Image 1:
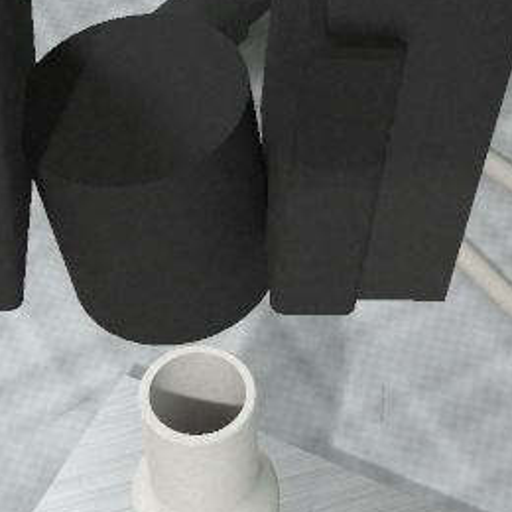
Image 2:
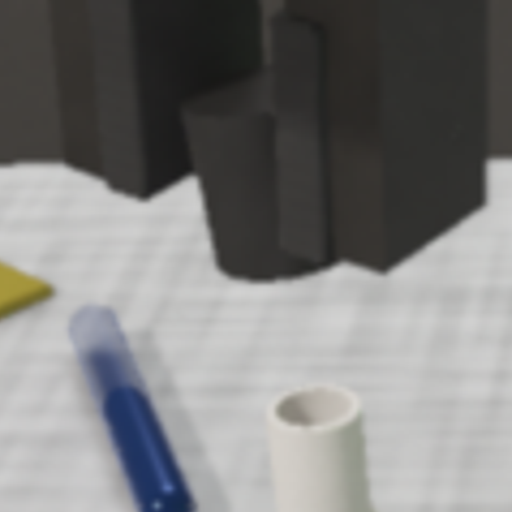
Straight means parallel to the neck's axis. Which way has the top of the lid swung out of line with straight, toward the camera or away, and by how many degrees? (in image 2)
Away from the camera, 5°

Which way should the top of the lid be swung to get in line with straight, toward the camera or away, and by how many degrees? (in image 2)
Toward the camera, 5°

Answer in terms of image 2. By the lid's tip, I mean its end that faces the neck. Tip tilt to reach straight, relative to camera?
5° away from the camera.

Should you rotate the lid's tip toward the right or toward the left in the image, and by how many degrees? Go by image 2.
Toward the left, 5°

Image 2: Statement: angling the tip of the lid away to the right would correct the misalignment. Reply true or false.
false

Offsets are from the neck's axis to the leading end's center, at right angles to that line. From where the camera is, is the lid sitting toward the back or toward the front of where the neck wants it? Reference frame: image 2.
back
